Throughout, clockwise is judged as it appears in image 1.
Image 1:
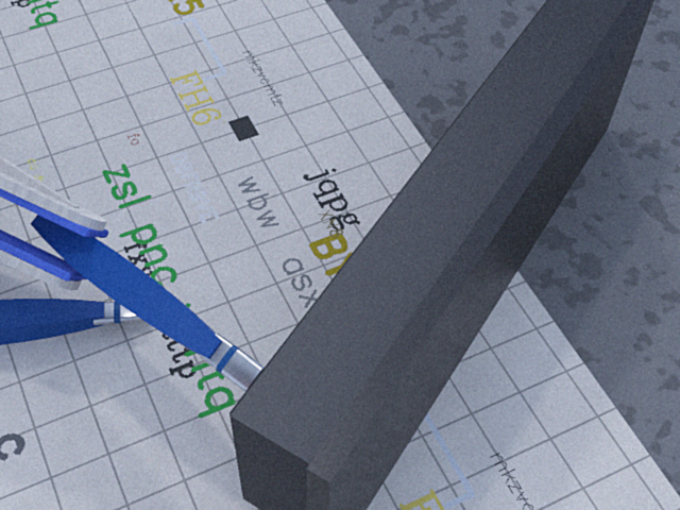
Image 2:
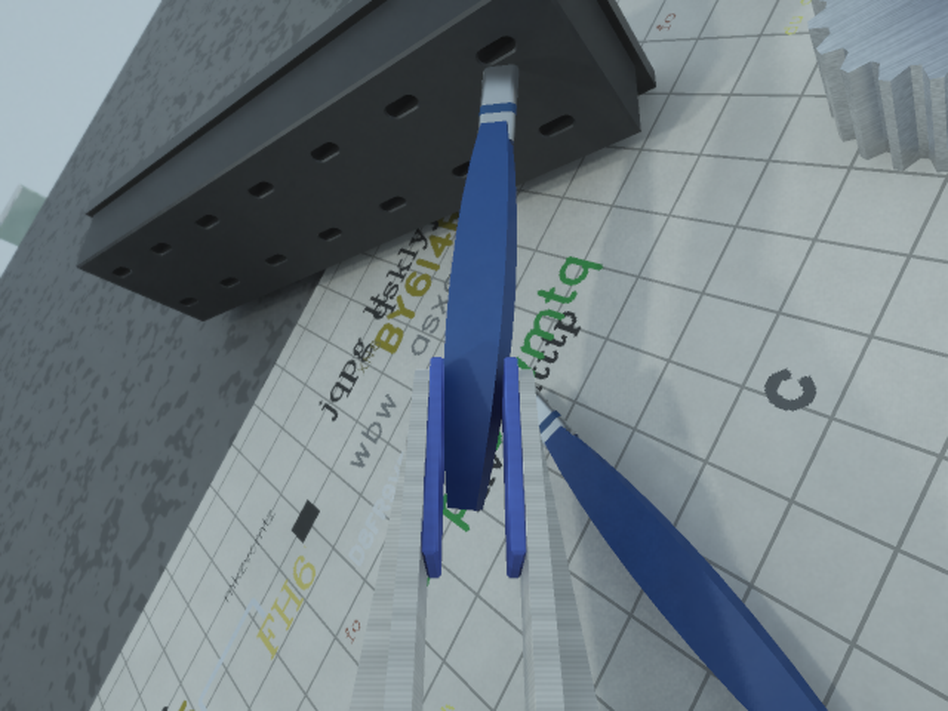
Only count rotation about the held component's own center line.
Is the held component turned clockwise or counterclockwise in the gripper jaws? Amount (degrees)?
clockwise, 16°
